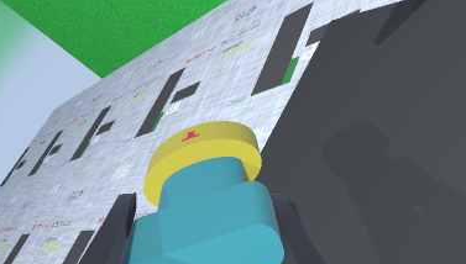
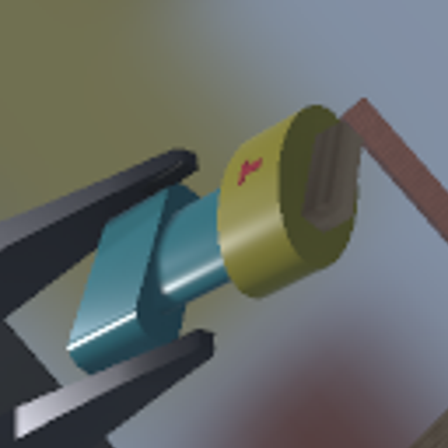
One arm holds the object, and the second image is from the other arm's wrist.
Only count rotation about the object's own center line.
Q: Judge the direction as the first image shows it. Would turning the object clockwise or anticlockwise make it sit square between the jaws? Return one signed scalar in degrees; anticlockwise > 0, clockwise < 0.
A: -21

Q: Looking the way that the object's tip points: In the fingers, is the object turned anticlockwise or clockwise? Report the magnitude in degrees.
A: anticlockwise, 21°

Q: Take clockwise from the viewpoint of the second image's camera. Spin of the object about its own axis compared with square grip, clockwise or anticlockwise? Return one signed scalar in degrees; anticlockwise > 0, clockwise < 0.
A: -21

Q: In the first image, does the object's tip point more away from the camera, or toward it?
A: away
